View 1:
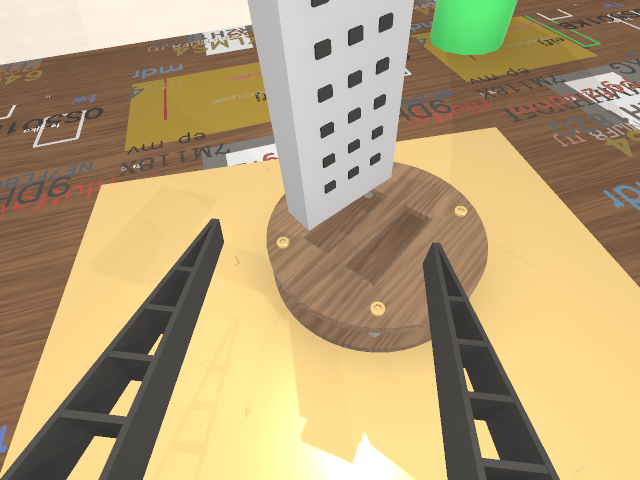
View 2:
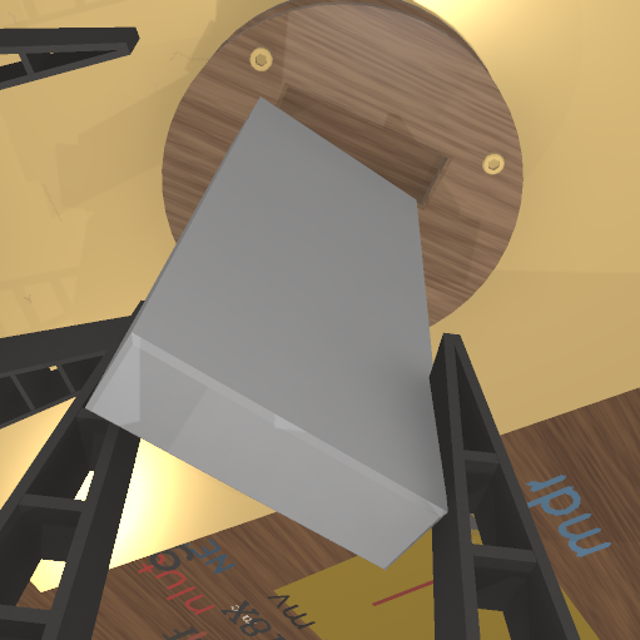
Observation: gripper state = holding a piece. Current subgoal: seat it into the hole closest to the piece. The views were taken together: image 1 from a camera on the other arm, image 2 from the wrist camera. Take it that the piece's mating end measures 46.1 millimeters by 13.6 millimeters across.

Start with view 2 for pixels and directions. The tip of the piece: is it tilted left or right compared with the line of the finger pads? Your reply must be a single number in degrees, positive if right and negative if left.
2
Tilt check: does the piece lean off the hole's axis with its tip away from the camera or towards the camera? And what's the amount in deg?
0 degrees
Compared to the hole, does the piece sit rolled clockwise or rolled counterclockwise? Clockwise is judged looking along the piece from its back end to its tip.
clockwise
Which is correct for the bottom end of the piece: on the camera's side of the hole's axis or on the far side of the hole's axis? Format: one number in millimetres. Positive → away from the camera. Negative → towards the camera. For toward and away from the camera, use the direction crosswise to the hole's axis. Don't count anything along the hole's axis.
-0.3
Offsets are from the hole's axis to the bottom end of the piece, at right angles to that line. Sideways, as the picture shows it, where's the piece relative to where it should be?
Too far left
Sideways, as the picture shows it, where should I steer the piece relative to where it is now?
Further right
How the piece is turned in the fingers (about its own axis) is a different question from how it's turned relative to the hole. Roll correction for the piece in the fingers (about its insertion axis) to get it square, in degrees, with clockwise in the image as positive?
-27°
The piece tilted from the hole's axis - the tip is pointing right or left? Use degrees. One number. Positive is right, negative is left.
1
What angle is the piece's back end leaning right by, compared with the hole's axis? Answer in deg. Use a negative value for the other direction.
-1
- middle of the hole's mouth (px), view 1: (347, 214)
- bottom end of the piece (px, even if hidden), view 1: (341, 195)
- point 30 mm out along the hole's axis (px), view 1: (348, 165)
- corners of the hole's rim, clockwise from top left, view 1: (303, 236), (364, 182), (388, 194), (327, 252)
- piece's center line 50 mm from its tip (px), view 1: (339, 80)
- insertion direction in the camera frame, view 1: [0.05, 0.63, 0.77]
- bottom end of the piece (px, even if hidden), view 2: (325, 170)
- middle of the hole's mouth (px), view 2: (357, 148)
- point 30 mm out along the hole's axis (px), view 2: (356, 188)
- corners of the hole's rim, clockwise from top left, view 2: (287, 87), (448, 159), (422, 206), (266, 138)
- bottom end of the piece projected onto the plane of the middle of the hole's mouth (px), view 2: (328, 145)
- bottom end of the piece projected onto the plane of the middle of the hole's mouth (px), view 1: (341, 225)
